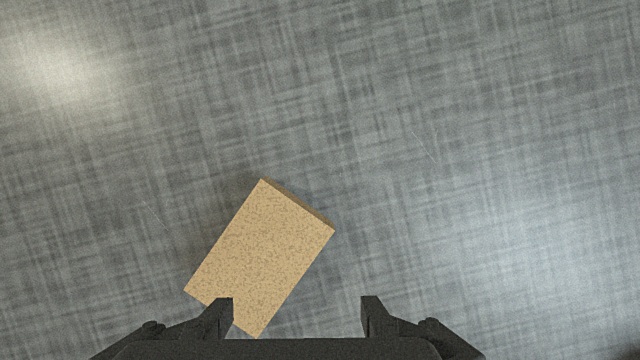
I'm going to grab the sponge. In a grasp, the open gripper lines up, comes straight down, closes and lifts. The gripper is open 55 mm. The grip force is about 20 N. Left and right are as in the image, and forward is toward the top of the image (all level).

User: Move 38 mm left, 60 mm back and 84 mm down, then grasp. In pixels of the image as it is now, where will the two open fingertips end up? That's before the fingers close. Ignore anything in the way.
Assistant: [215, 332] and [291, 331]

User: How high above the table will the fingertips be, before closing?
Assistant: 17 mm

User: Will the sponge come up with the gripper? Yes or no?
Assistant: No

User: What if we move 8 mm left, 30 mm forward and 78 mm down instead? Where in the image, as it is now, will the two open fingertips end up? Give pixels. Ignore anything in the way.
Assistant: [253, 208] and [334, 207]

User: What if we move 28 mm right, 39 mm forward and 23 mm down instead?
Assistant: [299, 210] and [410, 209]

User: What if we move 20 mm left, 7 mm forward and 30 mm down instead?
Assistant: [210, 269] and [315, 267]

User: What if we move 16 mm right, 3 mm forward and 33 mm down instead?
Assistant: [280, 273] and [382, 272]

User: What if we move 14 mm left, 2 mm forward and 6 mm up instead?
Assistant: [194, 310] and [327, 308]

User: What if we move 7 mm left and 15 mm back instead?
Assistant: [218, 341] and [344, 340]
